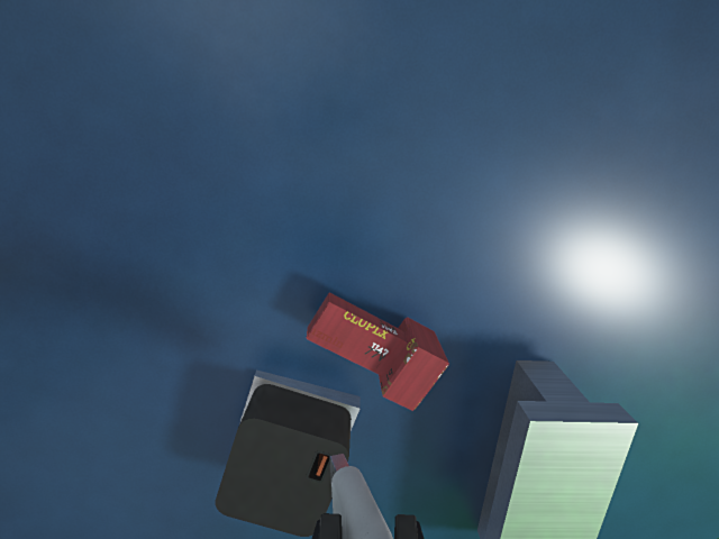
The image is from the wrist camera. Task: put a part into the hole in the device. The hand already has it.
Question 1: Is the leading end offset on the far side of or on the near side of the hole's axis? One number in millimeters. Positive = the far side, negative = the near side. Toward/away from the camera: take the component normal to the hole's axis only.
-21.7
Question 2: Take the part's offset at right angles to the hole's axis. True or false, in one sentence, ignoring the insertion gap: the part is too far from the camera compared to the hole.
False, it is not too far from the camera.
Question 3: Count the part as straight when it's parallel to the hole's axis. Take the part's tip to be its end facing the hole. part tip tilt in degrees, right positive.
-16
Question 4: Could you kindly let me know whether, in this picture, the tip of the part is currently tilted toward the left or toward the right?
The tip is tilted toward the left.
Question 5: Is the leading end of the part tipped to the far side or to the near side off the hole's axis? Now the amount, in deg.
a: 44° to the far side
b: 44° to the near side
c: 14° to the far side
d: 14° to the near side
c
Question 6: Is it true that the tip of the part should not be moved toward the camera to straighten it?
No
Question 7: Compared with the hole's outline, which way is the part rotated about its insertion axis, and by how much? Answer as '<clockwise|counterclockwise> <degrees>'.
counterclockwise 20
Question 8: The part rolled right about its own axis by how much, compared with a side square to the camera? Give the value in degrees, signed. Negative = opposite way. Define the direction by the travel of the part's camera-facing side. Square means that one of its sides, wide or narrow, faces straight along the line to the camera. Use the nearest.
17
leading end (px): (337, 472)
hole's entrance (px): (319, 466)
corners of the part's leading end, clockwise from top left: (329, 455), (343, 452), (345, 488), (331, 491)
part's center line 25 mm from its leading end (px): (359, 527)
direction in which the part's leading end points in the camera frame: [-0.28, -0.11, 0.95]
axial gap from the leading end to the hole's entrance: 24.2 mm
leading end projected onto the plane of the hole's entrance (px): (342, 421)
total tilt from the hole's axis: 21°
